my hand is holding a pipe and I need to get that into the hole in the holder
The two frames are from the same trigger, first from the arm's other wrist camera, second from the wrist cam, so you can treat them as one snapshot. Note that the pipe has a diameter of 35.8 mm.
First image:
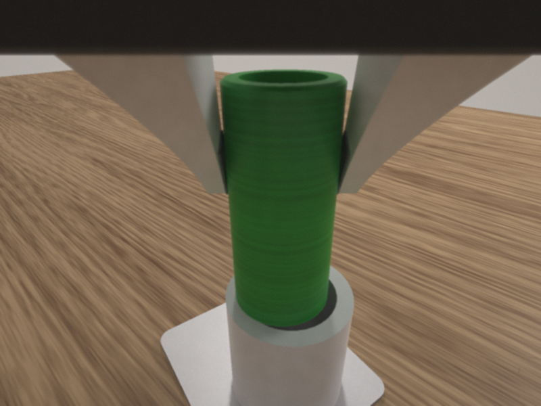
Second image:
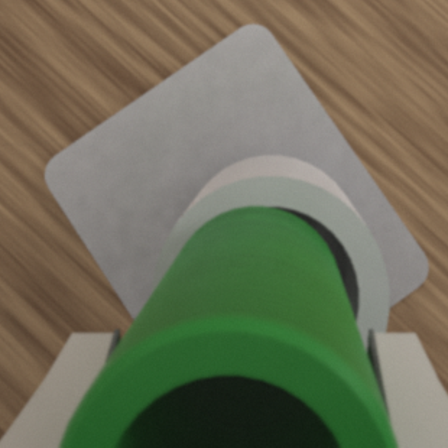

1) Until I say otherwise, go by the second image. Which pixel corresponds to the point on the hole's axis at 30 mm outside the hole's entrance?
[269, 348]
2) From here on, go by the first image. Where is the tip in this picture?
[281, 290]
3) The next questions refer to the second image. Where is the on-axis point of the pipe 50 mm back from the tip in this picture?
[243, 391]
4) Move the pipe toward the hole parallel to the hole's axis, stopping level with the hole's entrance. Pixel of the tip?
[255, 293]
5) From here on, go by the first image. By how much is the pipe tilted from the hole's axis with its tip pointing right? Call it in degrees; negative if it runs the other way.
+1
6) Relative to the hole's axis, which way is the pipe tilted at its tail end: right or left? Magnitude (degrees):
left, 1°
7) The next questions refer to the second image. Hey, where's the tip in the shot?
[255, 294]
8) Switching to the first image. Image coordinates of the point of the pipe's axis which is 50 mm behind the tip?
[282, 172]
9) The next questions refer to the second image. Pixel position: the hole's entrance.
[270, 297]
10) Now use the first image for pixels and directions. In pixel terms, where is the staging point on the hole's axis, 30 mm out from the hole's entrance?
[291, 227]
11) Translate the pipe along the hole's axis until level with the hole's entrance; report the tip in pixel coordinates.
[281, 291]
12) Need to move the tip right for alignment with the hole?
yes
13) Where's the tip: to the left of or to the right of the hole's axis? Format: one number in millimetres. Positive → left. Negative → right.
+3
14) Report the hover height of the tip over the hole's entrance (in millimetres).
0 mm
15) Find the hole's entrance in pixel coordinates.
[289, 292]
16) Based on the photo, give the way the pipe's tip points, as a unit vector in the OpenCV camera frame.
[0.01, 0.88, 0.47]
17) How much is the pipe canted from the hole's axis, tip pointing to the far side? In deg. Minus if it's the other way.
-1
